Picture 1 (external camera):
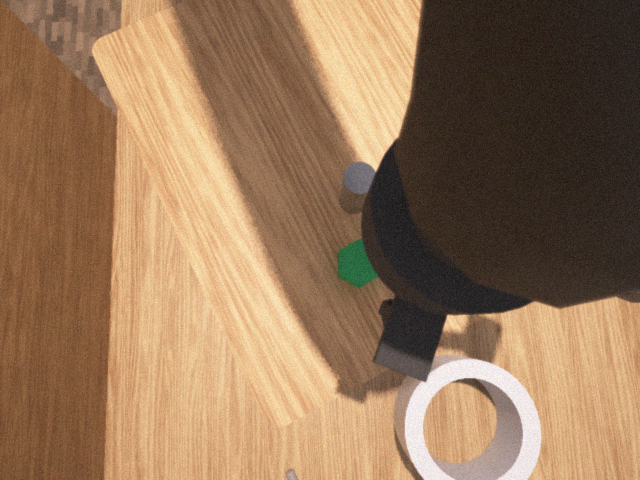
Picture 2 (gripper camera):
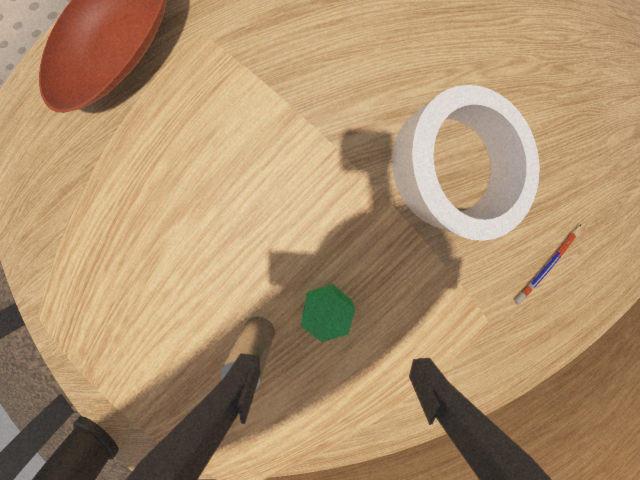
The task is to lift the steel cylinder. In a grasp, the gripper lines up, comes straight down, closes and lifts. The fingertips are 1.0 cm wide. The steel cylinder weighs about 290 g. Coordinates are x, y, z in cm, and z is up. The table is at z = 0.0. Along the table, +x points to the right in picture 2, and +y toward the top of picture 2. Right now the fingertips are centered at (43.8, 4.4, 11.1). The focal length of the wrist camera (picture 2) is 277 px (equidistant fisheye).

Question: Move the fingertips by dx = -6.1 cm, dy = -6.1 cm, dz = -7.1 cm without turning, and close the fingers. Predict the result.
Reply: It slips out as the fingers close.

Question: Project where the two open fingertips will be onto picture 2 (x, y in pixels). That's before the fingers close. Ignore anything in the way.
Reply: (209, 367) and (291, 376)

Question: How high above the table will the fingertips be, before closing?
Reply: 4.0 cm
